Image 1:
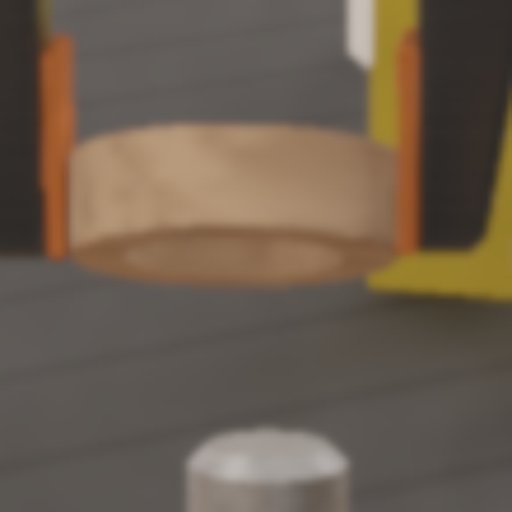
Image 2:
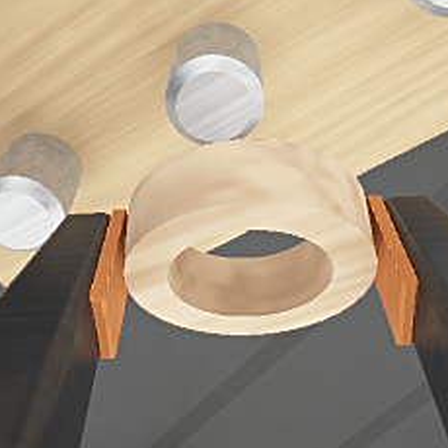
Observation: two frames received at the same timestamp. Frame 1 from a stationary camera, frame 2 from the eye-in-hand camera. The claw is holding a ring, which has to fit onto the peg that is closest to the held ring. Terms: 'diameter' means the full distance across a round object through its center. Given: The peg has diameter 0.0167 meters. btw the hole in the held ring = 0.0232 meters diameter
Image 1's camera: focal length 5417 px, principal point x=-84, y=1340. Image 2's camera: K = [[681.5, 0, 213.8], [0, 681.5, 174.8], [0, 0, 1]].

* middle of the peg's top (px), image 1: x=267, y=444
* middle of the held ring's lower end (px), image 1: x=234, y=257
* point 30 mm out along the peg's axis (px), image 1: x=271, y=157
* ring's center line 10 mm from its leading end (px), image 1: x=236, y=163
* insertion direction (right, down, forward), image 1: [0.01, 0.93, 0.37]
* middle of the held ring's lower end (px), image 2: x=246, y=216
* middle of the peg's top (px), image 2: x=214, y=107
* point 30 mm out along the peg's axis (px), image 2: x=207, y=204
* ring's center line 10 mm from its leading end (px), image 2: x=250, y=274
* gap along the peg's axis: 17.7 mm
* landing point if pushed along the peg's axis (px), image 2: x=244, y=160
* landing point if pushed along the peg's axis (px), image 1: x=233, y=422
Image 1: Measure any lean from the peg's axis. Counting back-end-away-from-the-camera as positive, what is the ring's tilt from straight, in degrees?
21 degrees
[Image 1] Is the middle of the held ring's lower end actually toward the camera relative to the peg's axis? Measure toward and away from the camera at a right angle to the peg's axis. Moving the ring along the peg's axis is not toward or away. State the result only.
no
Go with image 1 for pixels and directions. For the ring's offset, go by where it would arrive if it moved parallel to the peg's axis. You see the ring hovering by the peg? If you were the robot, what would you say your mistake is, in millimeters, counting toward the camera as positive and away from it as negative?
-10.5 mm
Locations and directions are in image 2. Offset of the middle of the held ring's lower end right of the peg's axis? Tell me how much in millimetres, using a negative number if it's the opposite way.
+5.3
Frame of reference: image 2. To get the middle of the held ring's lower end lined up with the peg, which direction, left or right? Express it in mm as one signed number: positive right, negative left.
-5.3
